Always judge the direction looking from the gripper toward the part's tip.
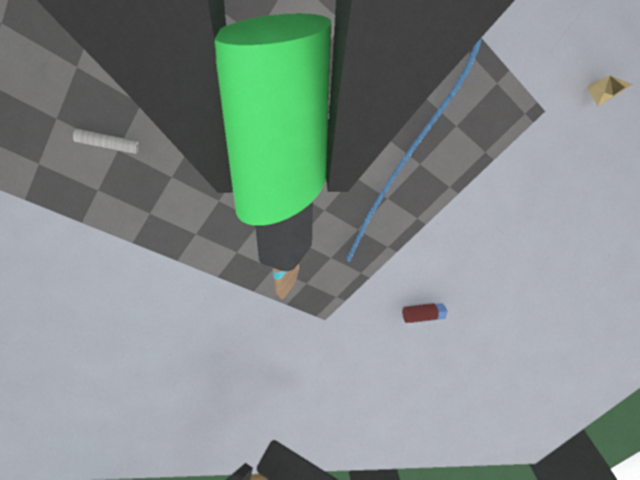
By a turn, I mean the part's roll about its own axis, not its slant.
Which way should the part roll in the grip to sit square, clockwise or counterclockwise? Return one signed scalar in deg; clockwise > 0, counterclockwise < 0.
-29
